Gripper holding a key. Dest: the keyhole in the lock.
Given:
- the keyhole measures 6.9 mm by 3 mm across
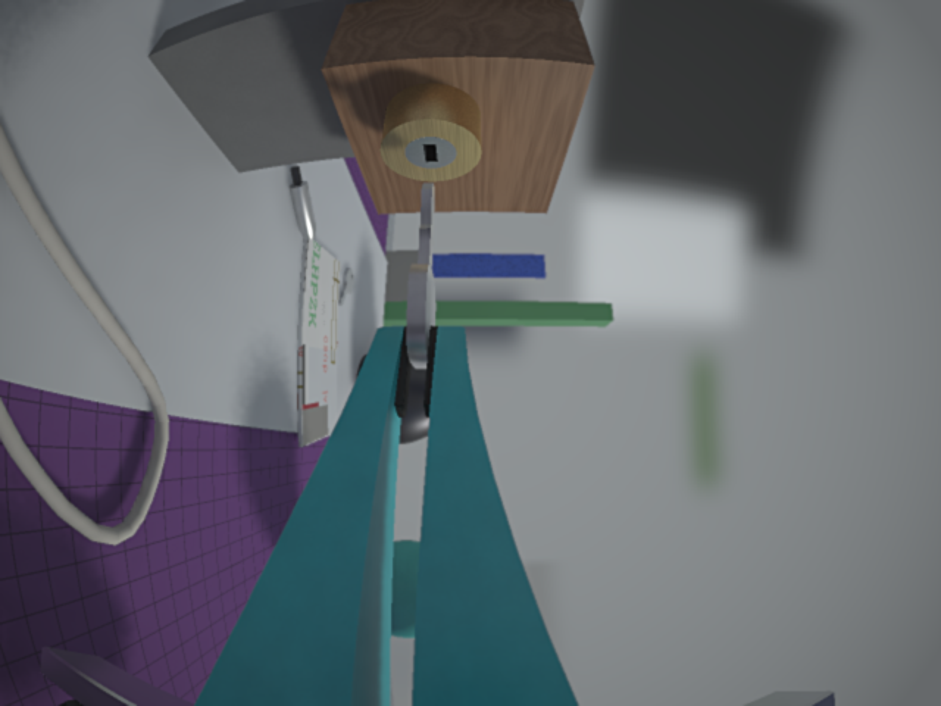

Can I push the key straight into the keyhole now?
Yes. It's lined up and straight, so slide it straight in.
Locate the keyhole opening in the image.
(430, 153)
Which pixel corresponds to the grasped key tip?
(428, 185)
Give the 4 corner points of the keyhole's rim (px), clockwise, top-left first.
(422, 144), (436, 143), (438, 161), (425, 162)
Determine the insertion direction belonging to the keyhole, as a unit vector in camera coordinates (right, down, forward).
[0.00, -0.98, 0.19]
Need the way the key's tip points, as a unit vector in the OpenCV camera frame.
[0.00, -0.98, 0.19]
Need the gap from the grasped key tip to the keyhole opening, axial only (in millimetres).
9.4
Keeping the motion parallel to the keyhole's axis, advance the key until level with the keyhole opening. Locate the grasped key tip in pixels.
(430, 154)
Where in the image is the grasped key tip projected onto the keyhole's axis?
(428, 184)
